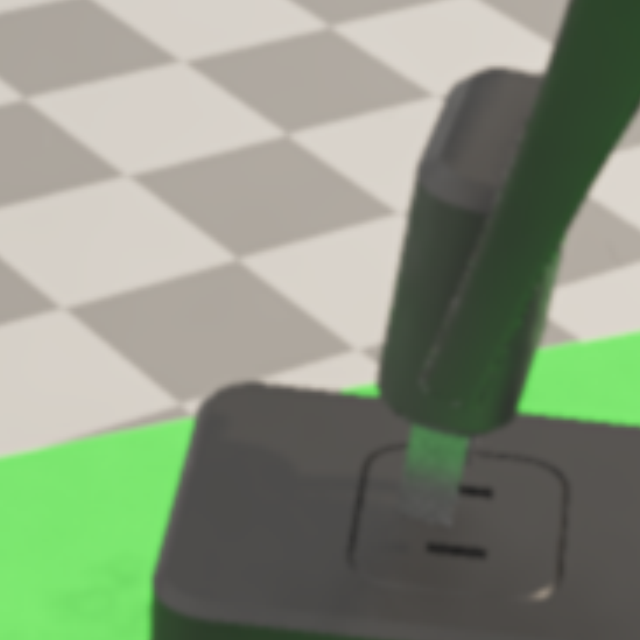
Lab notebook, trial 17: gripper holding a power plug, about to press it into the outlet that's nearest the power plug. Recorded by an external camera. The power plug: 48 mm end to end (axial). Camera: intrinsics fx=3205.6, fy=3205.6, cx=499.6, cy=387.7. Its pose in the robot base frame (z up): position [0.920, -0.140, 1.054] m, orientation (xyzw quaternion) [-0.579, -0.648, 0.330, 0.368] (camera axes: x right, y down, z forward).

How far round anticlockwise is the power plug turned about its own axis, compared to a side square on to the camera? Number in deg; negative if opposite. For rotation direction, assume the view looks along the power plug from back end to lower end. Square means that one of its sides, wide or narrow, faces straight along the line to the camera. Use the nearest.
-5
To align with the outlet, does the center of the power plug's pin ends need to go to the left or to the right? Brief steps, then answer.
Lower end at (434,487), outlet at (460,520)
Gap along the axis ≈ 3.9 mm
Pushed straight in, it lands at (431,515)
Its miss has a component of 29.3 px to the left
Scale that way ≈ 8.74 px/mm
Offset = 29.3 / 8.74 = 3.4 mm
Answer: right
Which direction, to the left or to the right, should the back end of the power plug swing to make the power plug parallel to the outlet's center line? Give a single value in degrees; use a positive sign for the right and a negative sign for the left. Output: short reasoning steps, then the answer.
Lower end at (434,487)
30 mm back along its center line: (480,266)
If it were straight, that would be at (457,256)
The difference has a component of 23.9 px to the right
At about 9.18 px/mm, that's 23.9 / 9.18 = 2.6 mm
Its back end leans asin(2.6 / 30) = 5° that way, so its lower end points to the left
Answer: -5
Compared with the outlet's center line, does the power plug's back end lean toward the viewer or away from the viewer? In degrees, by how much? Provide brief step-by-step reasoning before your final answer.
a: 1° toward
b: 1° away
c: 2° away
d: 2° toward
If it were straight, the power plug would be seen about 57° from end-on
It's seen about 55° from end-on
Its back end leans 57 - 55 = 2° toward the viewer, so its lower end points away from the viewer
Answer: d
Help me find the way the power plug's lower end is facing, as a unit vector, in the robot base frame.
[-0.05, -0.09, -1.00]
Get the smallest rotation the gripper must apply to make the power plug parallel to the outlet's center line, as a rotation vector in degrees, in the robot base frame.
[5, -3, 0]
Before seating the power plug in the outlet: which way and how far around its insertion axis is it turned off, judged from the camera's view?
clockwise 7°
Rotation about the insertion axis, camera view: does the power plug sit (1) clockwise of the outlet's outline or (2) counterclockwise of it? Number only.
1
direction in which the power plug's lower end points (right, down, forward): [-0.18, 0.82, 0.55]
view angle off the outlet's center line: 57°
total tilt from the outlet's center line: 6°
